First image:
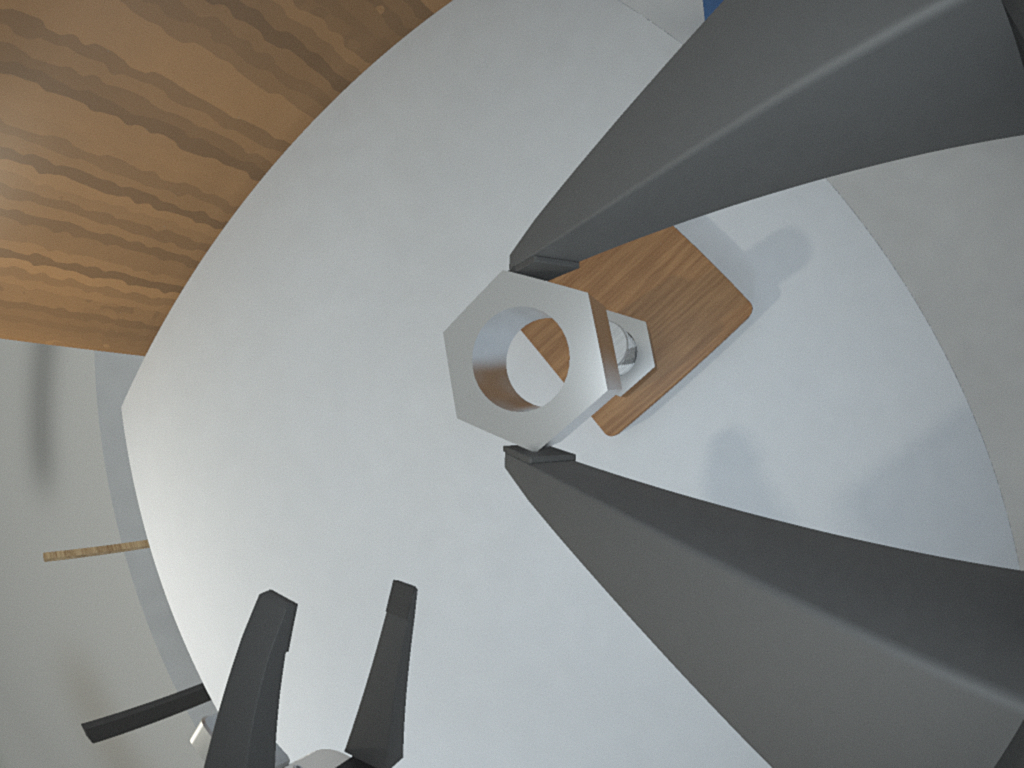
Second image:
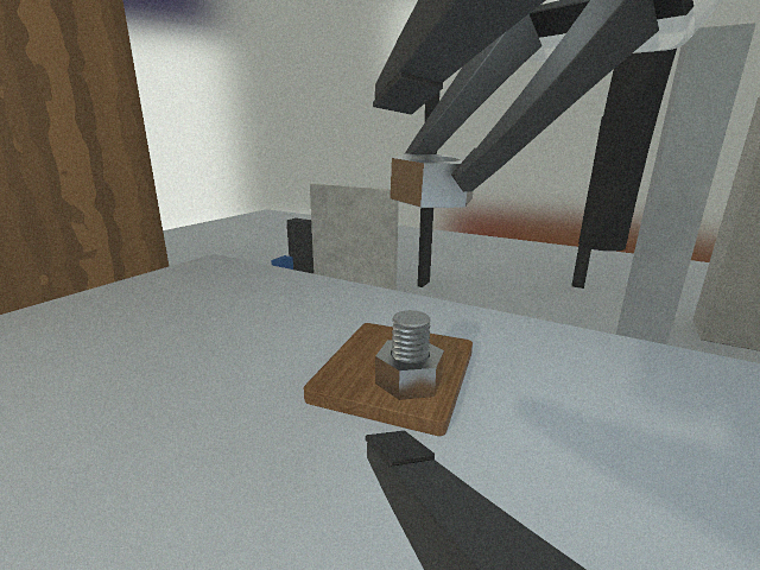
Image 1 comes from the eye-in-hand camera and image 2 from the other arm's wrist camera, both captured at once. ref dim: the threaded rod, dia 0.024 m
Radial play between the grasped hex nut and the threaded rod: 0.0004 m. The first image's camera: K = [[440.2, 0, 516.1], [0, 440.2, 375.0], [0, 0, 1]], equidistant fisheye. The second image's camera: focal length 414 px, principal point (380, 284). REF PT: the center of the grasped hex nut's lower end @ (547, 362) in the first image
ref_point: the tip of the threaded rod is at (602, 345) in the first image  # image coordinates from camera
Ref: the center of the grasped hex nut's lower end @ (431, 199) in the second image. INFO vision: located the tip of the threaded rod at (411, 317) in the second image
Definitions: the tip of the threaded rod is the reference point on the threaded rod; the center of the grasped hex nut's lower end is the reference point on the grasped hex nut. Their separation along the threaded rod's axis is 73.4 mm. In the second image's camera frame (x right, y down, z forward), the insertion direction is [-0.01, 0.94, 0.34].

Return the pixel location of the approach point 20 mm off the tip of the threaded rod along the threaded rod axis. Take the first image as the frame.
(592, 337)

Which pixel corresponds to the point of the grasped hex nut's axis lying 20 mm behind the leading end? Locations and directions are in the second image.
(435, 159)

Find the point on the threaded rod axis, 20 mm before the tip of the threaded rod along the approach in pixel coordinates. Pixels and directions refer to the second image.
(412, 286)

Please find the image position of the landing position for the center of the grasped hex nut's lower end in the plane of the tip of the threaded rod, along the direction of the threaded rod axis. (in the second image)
(425, 327)

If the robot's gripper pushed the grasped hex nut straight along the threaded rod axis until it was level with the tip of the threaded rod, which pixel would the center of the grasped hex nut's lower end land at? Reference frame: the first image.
(601, 379)

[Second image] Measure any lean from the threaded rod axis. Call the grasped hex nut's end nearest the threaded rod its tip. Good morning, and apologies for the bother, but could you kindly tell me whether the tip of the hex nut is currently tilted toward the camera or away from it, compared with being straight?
Away

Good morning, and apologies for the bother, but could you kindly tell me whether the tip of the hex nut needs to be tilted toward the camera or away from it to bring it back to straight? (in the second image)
Toward

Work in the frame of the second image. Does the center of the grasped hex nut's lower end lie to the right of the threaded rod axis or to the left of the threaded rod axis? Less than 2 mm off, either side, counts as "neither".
right

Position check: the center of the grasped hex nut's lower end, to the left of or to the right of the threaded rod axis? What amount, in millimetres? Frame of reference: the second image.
right, 8 mm

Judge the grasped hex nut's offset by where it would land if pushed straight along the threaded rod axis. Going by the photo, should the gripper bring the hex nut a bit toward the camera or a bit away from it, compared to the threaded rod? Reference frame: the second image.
A bit away from the camera, 13 mm.

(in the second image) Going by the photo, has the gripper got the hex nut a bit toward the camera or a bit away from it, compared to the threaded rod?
A bit toward the camera, 13 mm.

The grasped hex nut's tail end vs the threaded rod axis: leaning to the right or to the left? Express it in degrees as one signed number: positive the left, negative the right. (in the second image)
-2
